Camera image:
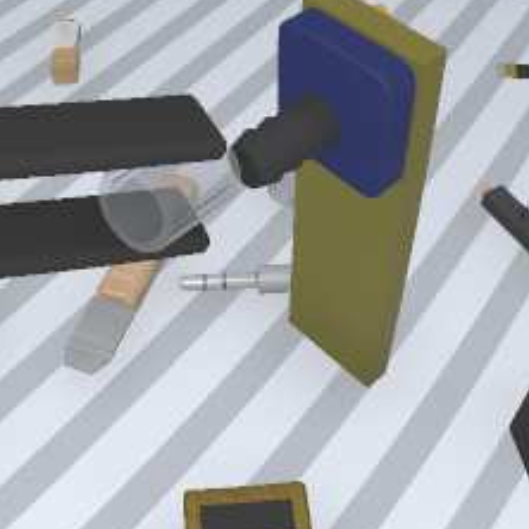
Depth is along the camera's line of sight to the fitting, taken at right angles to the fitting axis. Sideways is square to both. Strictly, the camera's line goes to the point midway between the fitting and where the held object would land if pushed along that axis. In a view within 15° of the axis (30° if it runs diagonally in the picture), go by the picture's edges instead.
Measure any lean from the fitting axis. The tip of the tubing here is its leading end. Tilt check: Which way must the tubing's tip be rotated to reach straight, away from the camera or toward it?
The tip must be rotated 20° toward the camera.
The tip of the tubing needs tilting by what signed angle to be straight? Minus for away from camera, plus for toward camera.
+20°
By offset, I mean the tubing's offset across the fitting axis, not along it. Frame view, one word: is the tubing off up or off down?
up
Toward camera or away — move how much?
3 mm away from the camera.
